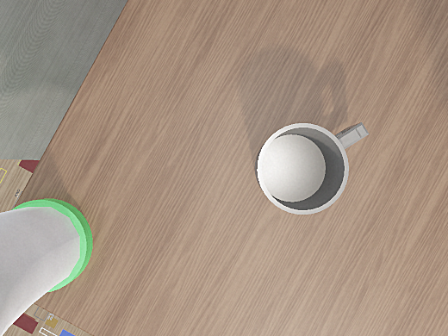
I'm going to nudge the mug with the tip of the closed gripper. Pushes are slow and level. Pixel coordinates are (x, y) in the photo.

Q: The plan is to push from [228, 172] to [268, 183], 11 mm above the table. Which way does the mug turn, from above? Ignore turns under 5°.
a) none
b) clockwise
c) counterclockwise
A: c
